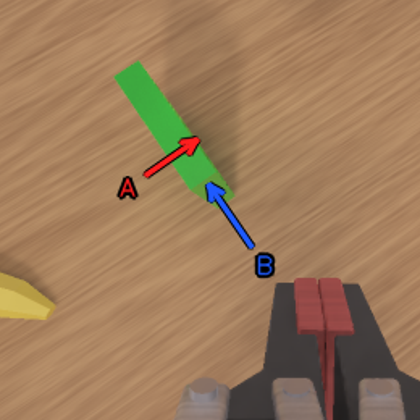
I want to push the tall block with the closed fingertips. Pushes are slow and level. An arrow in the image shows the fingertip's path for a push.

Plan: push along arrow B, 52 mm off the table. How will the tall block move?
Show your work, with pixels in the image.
The push goes from [251, 246] to [209, 185].
In the image, it goes mostly up.
The center of mass is at [184, 146].
The push's line passes through the center of mass.
Pushing up, through the center of mass, slides it with almost no turn.
Answer: It slides along with almost no turn.
